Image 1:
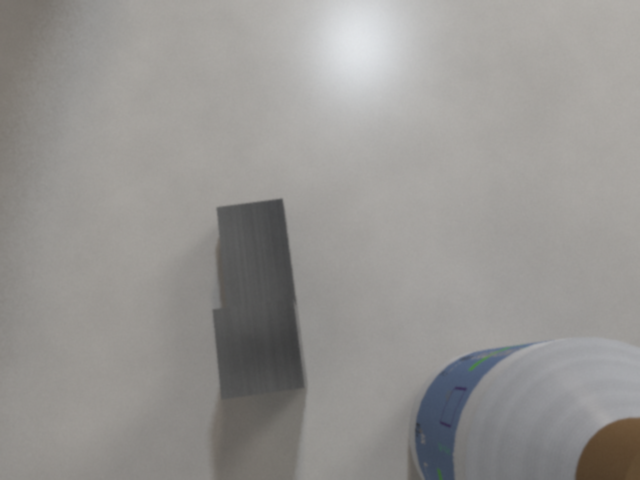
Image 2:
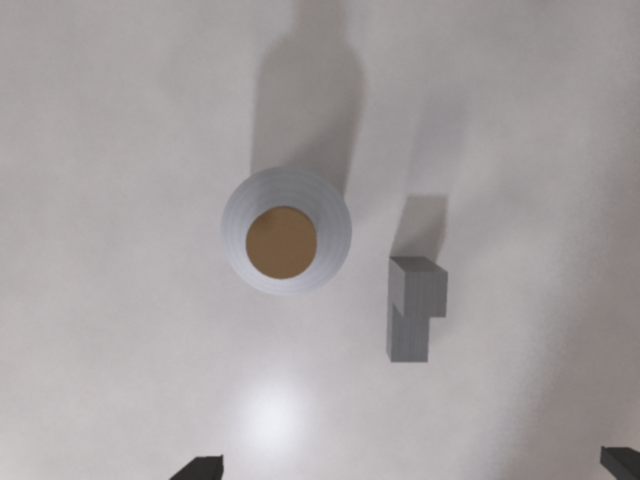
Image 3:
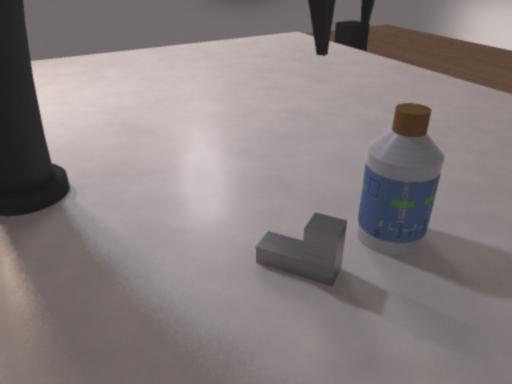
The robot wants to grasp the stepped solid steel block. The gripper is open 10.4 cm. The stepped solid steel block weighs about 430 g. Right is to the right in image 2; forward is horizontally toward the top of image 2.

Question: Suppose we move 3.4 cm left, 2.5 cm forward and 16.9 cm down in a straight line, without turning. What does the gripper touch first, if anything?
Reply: The bottle
